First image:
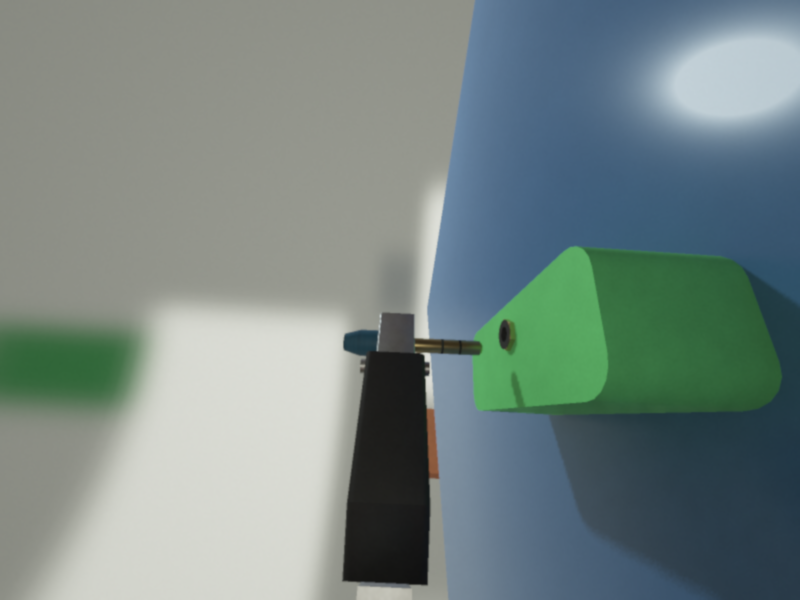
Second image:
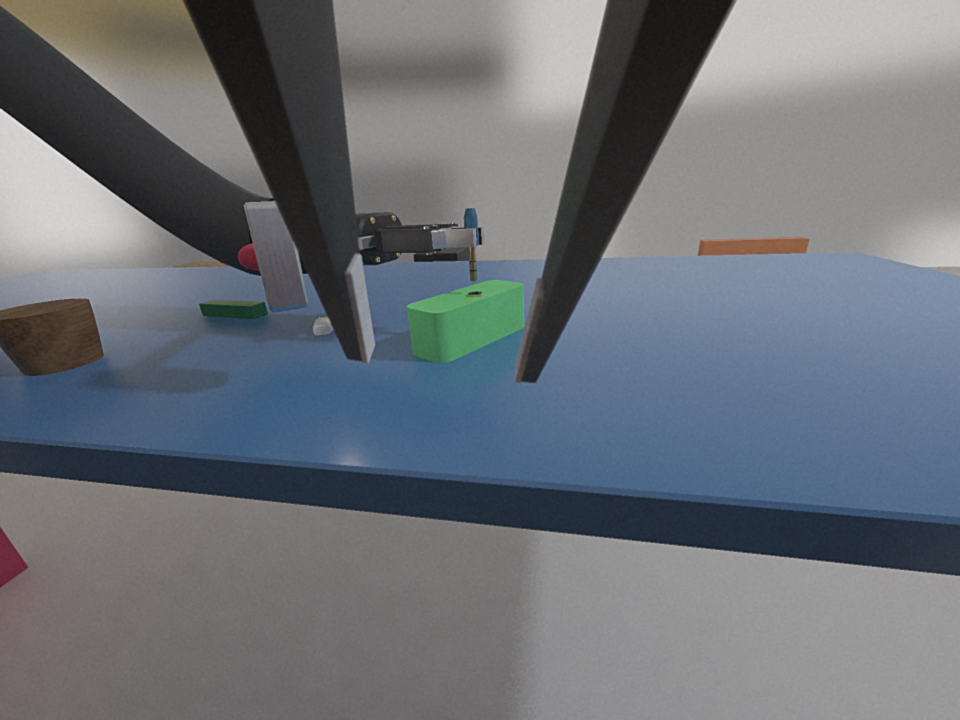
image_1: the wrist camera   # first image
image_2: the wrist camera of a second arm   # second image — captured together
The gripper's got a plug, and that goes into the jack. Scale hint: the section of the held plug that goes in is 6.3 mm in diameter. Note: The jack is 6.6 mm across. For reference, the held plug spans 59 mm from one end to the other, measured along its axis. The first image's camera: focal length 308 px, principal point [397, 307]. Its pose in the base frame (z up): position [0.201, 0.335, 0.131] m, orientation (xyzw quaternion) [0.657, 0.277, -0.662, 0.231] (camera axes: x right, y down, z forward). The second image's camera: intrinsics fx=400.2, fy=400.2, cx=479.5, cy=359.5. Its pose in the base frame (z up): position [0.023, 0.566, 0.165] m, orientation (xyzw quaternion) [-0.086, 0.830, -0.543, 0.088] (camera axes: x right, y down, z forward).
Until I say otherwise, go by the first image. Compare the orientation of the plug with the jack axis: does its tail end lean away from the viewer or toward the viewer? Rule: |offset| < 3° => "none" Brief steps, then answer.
If it were straight, the plug would be seen about 73° from end-on
It's seen about 75° from end-on
Its tail end leans 75 - 73 = 2° away from the viewer, so its tip points toward the viewer
=> none
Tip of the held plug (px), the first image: [481, 348]
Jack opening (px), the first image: [503, 334]
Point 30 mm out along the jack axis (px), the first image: [433, 330]
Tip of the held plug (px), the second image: [473, 281]
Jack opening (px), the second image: [475, 293]
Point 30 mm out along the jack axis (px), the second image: [473, 257]
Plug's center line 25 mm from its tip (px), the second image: [472, 251]
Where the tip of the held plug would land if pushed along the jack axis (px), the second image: [474, 291]
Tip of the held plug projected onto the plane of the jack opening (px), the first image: [500, 349]
